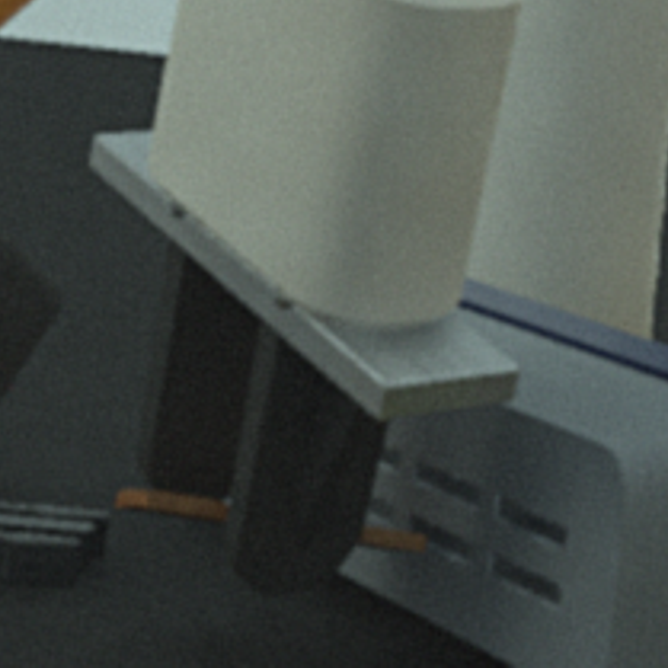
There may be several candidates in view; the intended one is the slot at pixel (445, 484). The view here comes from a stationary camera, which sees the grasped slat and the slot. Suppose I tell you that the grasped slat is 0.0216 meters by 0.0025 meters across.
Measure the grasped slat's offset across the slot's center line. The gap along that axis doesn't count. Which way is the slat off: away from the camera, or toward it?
away
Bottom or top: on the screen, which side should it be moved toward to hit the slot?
top
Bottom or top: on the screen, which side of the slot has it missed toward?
bottom
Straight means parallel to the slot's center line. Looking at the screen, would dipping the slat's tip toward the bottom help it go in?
No
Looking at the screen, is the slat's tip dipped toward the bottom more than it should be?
Yes
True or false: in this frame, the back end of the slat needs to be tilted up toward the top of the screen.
False
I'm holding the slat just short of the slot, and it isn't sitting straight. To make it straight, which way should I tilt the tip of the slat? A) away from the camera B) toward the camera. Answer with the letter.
A
